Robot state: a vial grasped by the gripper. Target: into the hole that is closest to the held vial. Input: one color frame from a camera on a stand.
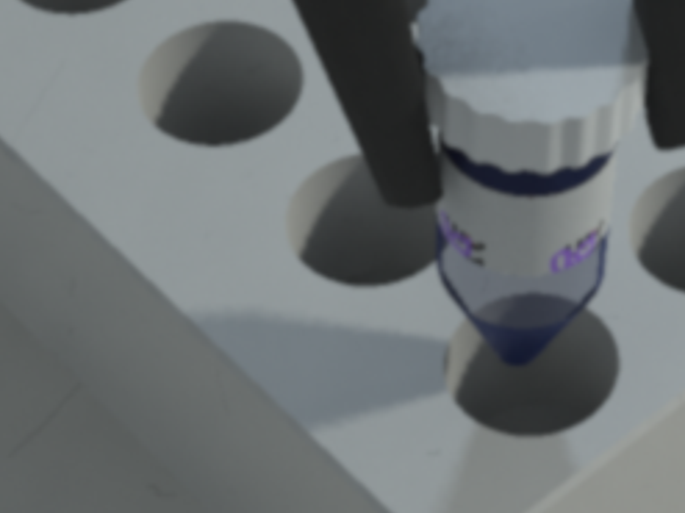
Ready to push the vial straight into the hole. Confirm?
Not yet. Swing the vial's top 4° to the left, pivoting on its tip. Shift the vial 1.6 mm to the right. Then guide it straight in.
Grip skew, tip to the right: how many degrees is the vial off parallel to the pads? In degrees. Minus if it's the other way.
-8
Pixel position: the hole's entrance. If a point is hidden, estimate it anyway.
(531,363)
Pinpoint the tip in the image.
(516,350)
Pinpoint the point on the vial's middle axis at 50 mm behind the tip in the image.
(532,48)
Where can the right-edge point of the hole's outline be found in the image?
(619,357)
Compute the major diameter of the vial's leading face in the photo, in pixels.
40 px
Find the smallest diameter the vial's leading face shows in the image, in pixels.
32 px
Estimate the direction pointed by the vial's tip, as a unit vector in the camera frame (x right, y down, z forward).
[-0.11, 0.57, 0.81]
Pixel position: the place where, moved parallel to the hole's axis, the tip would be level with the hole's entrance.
(517,360)
